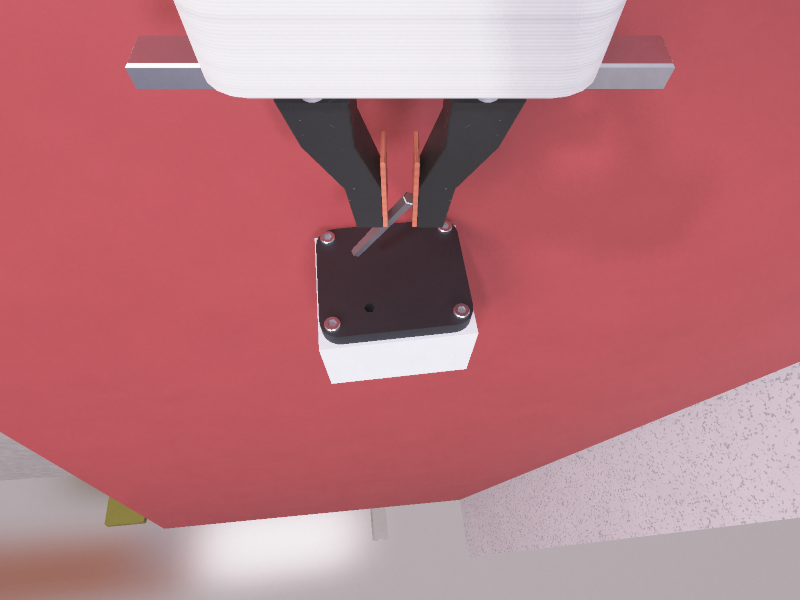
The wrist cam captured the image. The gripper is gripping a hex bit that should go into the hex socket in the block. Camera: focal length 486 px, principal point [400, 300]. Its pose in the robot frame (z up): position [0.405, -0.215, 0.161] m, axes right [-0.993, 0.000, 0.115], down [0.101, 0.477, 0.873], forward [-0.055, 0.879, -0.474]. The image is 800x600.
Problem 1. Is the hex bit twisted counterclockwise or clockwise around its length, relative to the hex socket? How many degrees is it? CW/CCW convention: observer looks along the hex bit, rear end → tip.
Hard to tell from this view: probably between 26° clockwise and 3° counterclockwise. A closer look or another angle would help.
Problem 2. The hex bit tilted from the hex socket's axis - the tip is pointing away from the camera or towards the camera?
away
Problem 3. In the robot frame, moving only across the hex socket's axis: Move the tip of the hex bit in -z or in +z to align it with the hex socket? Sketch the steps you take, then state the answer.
Move right ≈ 2.3 mm, along [-1.00, 0.00, -0.03]
Move away from the camera ≈ -7.5 mm, along [0.03, 0.00, -1.00]
z: 2.3 × -0.03 + -7.5 × -1.0 = 7.4 mm
Answer: +z
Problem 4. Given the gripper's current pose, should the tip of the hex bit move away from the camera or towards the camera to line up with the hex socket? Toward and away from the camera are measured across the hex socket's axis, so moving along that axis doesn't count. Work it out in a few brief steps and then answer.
Tip at [356, 251], hex socket at [369, 307]
Gap along the axis ≈ 30.7 mm
Pushed straight in, it lands at [362, 292]
Its miss has a component of 15.7 px away from the camera
Scale that way ≈ 2.09 px/mm
Offset = 15.7 / 2.09 = 7.5 mm
Answer: towards
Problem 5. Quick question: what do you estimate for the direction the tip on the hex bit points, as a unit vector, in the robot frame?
[0.35, 0.89, -0.29]
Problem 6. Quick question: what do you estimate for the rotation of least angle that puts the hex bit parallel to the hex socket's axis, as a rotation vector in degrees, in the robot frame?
[17, 0, 21]
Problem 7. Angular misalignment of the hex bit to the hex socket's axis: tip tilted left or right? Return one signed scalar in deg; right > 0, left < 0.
-20
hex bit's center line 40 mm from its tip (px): [396, 211]
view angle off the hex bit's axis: 25°
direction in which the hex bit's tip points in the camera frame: [-0.38, 0.21, 0.90]
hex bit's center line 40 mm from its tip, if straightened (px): [345, 175]
